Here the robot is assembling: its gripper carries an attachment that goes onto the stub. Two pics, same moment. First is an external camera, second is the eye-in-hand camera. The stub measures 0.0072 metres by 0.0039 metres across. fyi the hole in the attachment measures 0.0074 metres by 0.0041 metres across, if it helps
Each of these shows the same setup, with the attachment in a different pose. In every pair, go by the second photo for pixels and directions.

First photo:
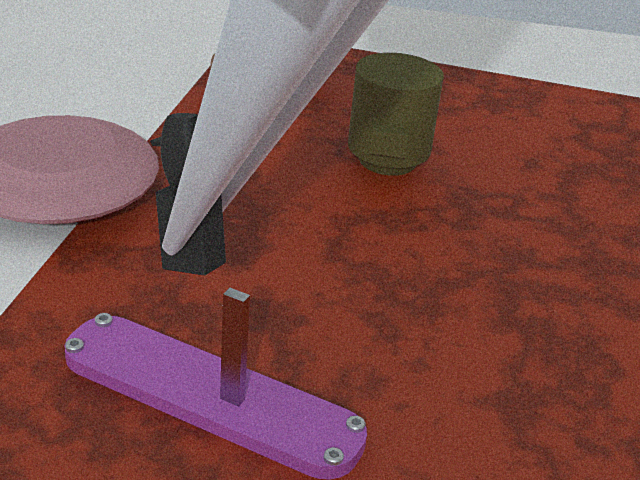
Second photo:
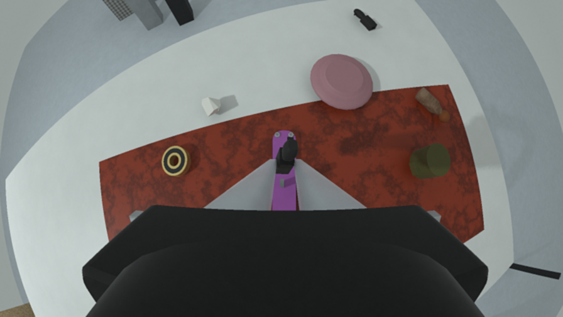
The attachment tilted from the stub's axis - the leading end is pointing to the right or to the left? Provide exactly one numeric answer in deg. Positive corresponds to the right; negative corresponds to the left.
-11
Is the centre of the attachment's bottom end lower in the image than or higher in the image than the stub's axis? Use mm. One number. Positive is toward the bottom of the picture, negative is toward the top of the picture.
-15
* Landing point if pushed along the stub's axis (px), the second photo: (282, 166)

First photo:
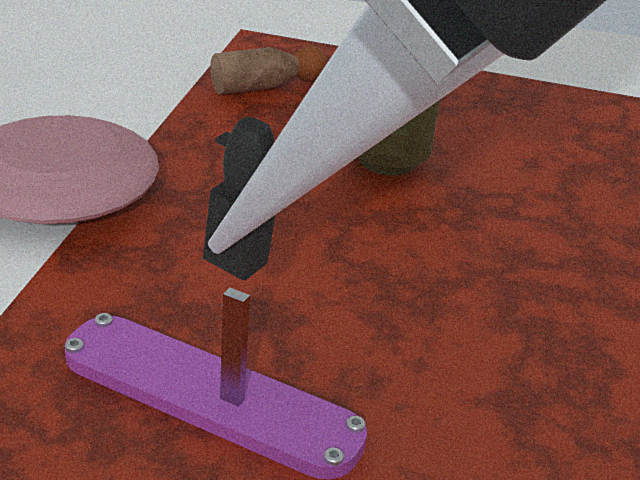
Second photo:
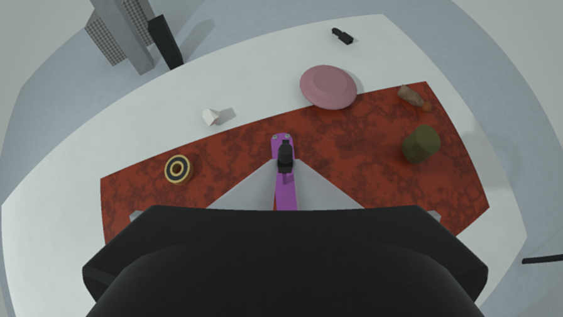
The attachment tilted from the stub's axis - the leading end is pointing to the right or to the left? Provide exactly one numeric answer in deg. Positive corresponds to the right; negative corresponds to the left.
-1
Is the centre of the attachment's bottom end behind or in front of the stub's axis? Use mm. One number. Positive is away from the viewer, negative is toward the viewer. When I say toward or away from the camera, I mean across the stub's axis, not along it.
+1
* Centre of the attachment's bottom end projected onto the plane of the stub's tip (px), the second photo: (284, 169)

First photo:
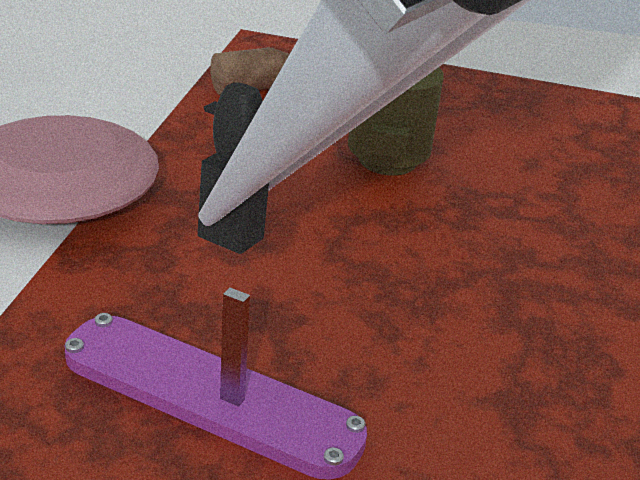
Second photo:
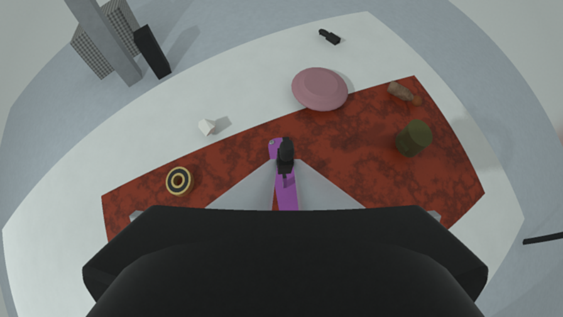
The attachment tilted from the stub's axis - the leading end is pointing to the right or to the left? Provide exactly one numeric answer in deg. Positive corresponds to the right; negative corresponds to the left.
-4
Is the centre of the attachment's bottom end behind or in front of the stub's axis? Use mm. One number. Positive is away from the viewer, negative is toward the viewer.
+3
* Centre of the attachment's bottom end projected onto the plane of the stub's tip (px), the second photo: (283, 172)

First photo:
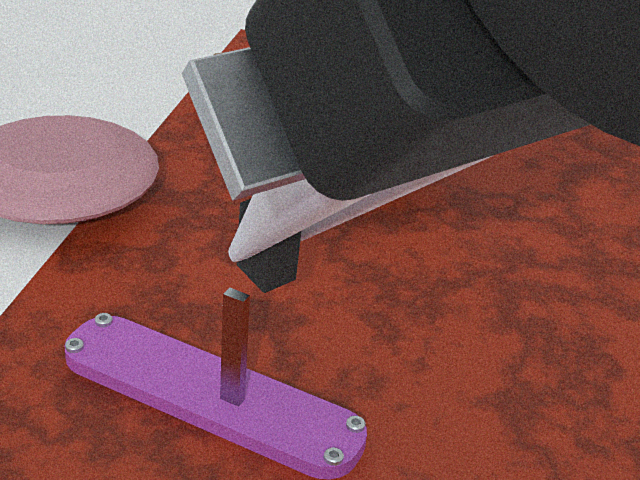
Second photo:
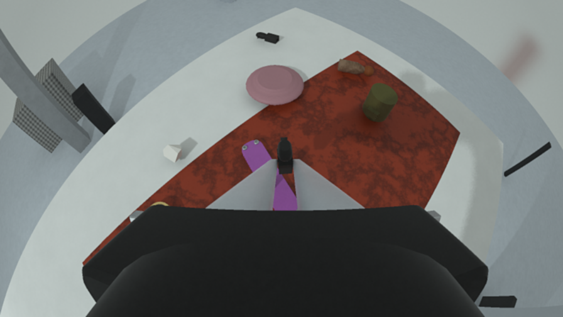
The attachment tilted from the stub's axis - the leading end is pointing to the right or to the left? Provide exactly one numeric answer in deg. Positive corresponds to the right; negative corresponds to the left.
+2
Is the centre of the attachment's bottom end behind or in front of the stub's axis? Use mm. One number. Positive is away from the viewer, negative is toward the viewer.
+3
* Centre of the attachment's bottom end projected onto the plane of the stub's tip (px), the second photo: (284, 167)

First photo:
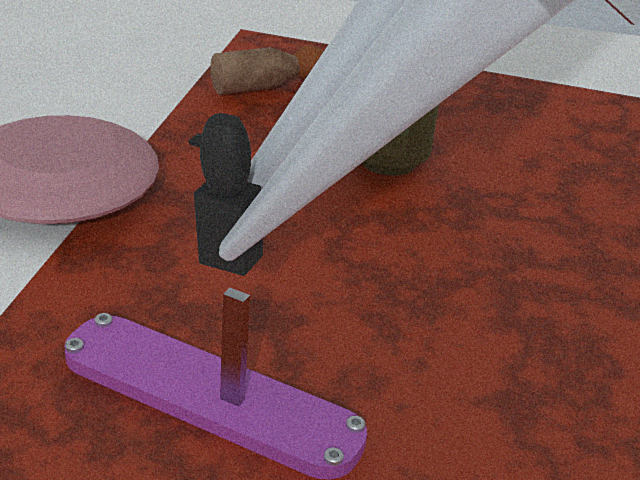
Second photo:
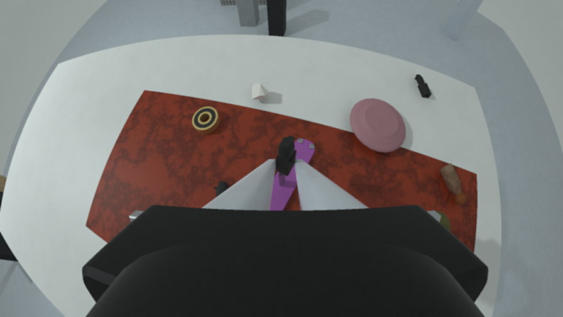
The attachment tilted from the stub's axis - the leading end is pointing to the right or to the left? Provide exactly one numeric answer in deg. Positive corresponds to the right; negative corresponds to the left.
-1
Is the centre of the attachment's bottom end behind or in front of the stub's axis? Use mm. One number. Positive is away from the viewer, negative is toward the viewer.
+2
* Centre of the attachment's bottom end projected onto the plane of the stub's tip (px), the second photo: (285, 170)

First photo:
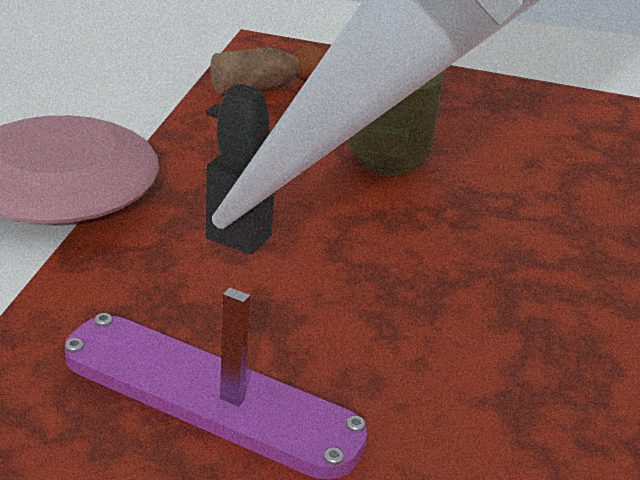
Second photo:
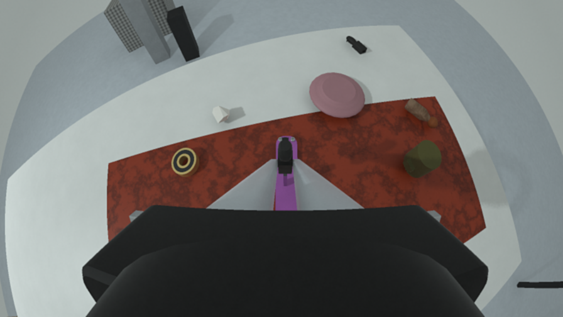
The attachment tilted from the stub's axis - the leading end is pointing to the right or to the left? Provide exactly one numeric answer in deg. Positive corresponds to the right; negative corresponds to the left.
0
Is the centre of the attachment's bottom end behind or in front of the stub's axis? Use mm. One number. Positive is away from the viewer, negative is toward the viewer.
0
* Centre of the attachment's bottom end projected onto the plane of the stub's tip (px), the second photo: (285, 172)
